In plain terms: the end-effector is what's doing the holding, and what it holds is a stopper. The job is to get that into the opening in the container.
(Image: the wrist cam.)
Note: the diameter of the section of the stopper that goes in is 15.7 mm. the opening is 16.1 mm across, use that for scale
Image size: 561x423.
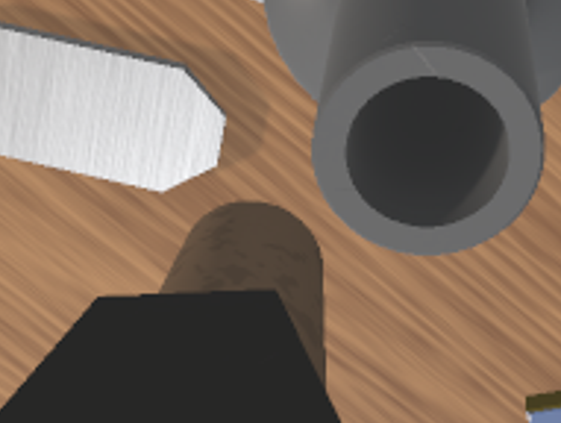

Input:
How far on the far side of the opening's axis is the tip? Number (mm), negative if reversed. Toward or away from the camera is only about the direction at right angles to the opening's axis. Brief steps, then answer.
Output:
Tip at (252, 265), opening at (427, 153)
Gap along the axis ≈ 23.0 mm
Pushed straight in, it lands at (277, 159)
Its miss has a component of 24.0 px farther from the camera
Scale that way ≈ 9.32 px/mm
Offset = 24.0 / 9.32 = 2.6 mm
So: +2.6
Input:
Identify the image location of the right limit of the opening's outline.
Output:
(508, 164)
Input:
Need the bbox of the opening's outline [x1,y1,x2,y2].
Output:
[345, 76, 509, 227]
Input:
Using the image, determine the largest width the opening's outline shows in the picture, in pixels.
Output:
164 px
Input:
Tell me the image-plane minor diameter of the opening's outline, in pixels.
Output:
149 px
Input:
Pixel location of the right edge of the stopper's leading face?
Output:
(322, 274)
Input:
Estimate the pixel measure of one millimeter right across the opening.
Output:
10.2
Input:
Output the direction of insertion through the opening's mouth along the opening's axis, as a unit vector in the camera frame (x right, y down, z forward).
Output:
[0.11, -0.49, 0.87]
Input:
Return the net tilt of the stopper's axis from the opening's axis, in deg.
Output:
1°
